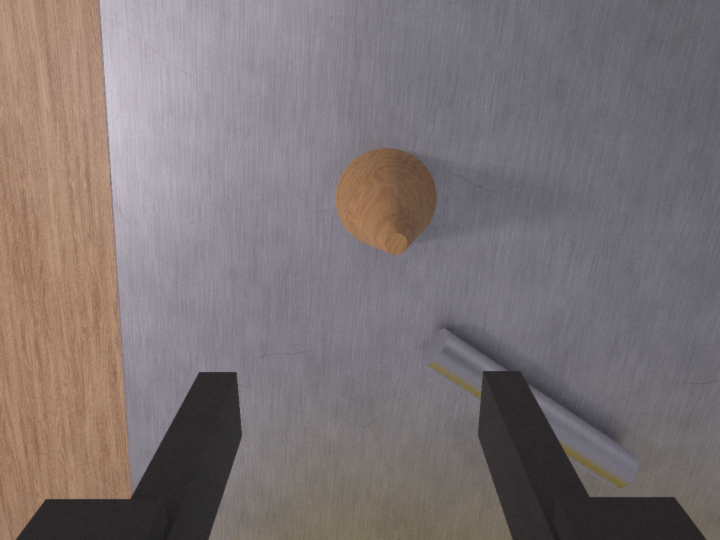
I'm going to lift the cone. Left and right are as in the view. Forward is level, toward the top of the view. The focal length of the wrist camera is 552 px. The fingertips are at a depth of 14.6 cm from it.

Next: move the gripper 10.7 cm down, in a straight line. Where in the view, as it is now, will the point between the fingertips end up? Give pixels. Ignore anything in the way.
(359, 269)

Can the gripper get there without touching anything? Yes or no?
Yes
